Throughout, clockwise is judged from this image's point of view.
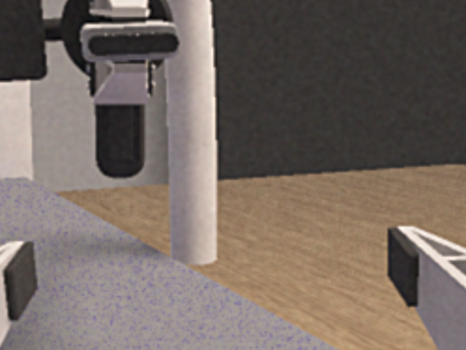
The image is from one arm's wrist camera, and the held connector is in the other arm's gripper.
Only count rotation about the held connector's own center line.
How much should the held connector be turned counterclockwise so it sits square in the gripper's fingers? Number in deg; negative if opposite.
-3
